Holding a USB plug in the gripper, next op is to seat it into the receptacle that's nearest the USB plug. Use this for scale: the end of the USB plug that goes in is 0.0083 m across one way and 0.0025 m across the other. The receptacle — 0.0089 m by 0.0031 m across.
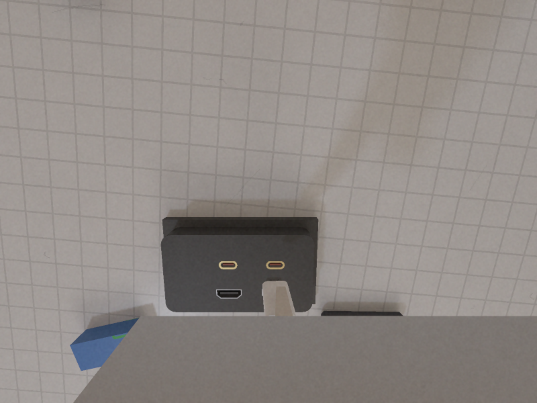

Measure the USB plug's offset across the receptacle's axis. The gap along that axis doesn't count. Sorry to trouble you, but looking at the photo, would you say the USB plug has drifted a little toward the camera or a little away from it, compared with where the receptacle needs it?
toward
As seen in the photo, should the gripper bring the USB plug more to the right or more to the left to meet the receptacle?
It should bring it more to the right.
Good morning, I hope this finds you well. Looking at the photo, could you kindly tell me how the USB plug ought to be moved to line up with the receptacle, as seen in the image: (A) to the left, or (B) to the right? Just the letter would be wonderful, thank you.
B
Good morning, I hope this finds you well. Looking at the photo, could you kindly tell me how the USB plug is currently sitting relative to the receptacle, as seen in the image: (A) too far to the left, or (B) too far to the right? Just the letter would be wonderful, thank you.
A
